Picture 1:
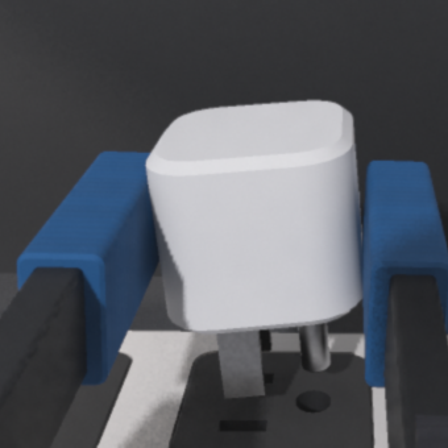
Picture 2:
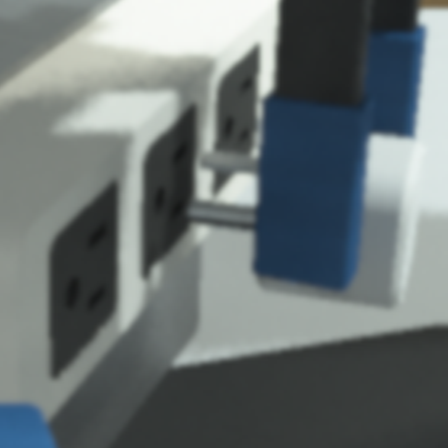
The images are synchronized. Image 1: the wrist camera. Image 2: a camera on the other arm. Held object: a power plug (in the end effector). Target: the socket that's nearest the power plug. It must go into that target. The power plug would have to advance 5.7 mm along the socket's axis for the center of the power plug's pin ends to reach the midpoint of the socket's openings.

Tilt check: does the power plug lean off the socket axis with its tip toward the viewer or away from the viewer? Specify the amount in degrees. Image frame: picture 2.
toward, 6°
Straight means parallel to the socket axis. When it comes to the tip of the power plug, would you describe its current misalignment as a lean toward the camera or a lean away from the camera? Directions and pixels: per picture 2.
Toward
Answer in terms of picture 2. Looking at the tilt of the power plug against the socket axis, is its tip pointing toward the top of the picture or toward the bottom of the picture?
down
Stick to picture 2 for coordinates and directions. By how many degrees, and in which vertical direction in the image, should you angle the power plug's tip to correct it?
3° up
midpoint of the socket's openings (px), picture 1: [278, 401]
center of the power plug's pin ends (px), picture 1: [281, 369]
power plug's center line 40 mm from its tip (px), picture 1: [255, 143]
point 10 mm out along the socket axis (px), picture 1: [279, 348]
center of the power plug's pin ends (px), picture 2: [195, 197]
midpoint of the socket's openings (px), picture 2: [170, 190]
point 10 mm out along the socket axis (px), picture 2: [216, 198]
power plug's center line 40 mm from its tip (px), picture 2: [399, 223]
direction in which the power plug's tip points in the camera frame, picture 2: [-0.93, -0.14, 0.34]
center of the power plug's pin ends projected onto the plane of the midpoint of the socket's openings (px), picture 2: [169, 193]
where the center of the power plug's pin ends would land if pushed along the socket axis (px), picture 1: [280, 399]
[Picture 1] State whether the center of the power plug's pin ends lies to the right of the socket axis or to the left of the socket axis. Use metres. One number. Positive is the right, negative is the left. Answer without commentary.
0.0003
